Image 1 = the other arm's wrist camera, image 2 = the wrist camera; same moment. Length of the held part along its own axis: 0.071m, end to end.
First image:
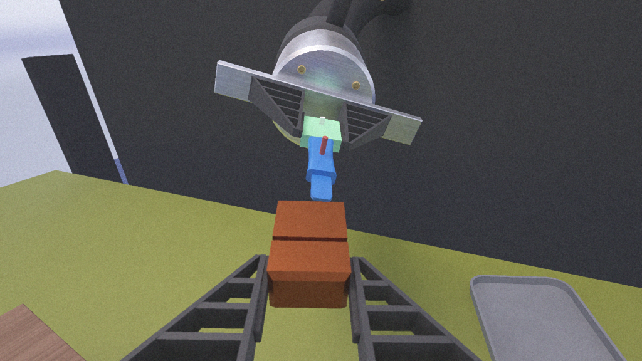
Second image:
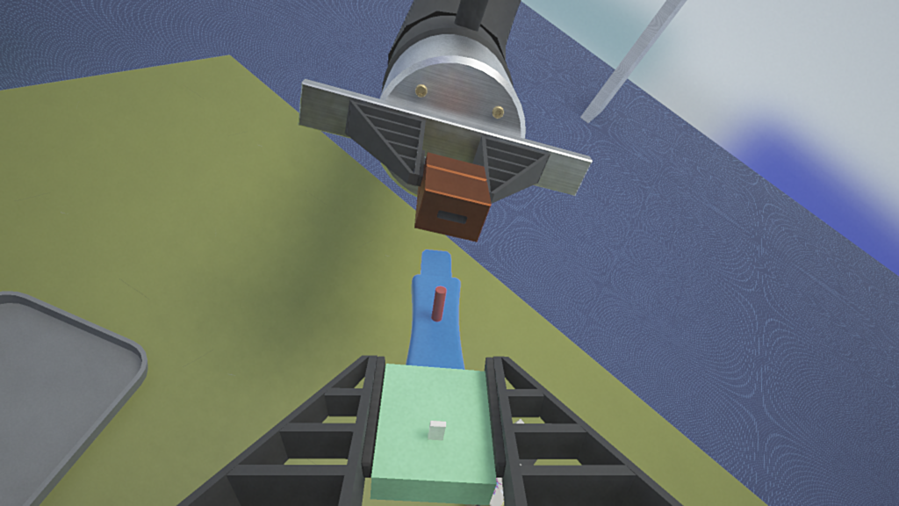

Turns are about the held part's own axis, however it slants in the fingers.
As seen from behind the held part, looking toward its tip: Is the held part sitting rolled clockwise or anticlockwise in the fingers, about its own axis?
clockwise

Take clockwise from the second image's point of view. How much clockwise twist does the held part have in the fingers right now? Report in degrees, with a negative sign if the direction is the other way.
6.0

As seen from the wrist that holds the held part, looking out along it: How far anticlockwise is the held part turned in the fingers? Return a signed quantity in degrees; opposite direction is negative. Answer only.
-6.0
